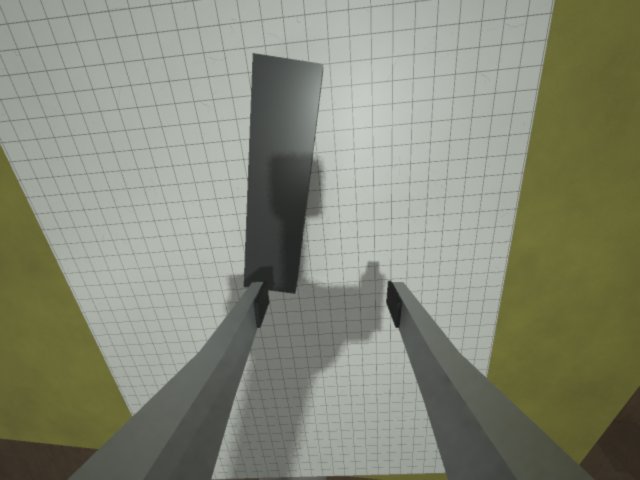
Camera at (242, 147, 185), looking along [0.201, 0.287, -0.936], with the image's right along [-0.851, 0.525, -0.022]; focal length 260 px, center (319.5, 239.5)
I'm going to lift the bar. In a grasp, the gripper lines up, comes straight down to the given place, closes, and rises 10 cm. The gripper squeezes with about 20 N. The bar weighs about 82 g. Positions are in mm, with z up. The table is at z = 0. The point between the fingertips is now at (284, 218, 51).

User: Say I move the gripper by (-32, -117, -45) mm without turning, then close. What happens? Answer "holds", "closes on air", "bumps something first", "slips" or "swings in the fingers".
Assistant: holds
